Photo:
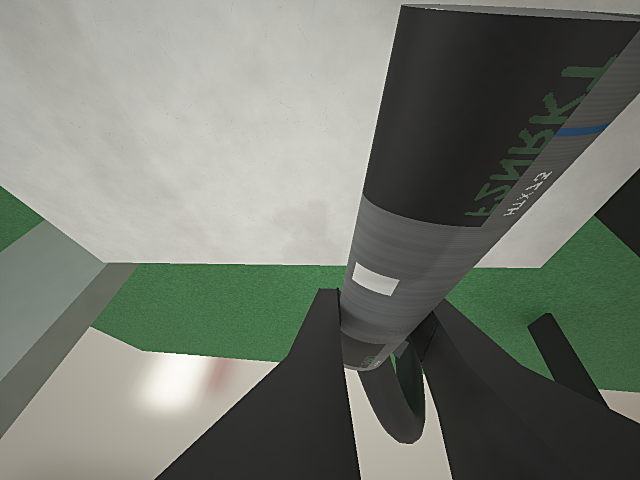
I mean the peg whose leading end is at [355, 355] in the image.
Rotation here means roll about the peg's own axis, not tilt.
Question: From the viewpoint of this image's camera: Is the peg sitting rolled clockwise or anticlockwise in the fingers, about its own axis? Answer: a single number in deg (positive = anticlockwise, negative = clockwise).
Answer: -4
